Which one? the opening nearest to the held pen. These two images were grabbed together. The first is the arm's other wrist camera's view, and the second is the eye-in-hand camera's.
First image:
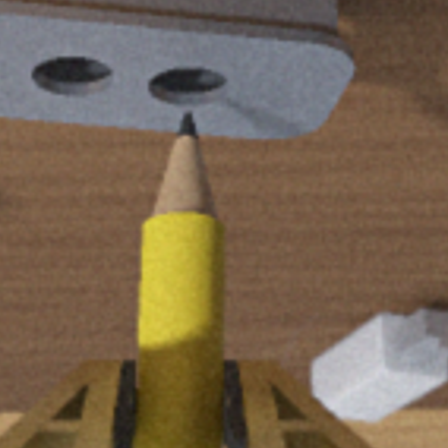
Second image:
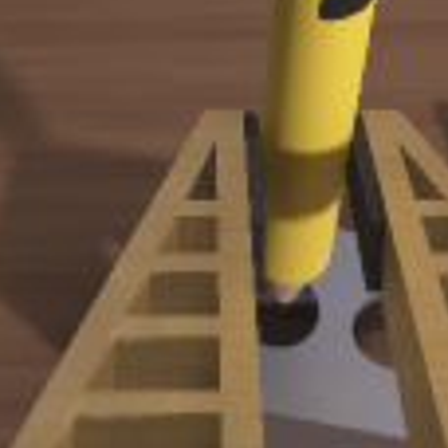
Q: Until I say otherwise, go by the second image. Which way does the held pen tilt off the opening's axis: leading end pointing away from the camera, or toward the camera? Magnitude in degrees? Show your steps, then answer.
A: Leading end at [281, 306]
50 mm back along its center line: [309, 105]
If it were straight, that would be at [297, 115]
The difference has a component of 10.8 px away from the camera
At about 7.22 px/mm, that's 10.8 / 7.22 = 1.5 mm
Its back end leans asin(1.5 / 50) = 2° that way, so its leading end points toward the camera
=> toward, 2 degrees

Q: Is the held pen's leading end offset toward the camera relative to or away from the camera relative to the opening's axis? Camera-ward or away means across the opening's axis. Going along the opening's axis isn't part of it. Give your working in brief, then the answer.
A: The second image: leading end at [281, 306], opening at [279, 309]
The first image: leading end at [188, 113], opening at [189, 87]
Let g be the gap along the axis, d the offset away from the second image's camera, and s the offset to the right in the second image
s ≈ 0.3 mm
In the second image it looks 0.5 mm out along the axis: 0.44 g + 0.9 d = 0.5
In the first image it looks 3.6 mm out along the axis: 0.88 g + 0.46 d - 0.05 s = 3.6
Solving: g = 5.1 mm, d = -2.0 mm
=> toward

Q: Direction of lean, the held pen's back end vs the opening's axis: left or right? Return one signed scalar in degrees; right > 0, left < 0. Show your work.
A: Leading end at [281, 306]
50 mm back along its center line: [309, 105]
If it were straight, that would be at [297, 115]
The difference has a component of 11.1 px right
At about 8.51 px/mm, that's 11.1 / 8.51 = 1.3 mm
Its back end leans asin(1.3 / 50) = 1° that way, so its leading end points left
=> 1
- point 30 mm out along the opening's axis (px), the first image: [189, 292]
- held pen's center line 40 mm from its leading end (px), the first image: [179, 407]
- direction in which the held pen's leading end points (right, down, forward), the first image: [0.03, -0.84, 0.54]
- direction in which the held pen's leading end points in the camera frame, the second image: [-0.03, 0.66, 0.75]
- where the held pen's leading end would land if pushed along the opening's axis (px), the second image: [280, 322]
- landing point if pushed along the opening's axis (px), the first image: [188, 80]

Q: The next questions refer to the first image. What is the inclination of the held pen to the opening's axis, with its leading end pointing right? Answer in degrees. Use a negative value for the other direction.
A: 2

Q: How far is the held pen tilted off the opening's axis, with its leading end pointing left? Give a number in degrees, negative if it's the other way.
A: -2
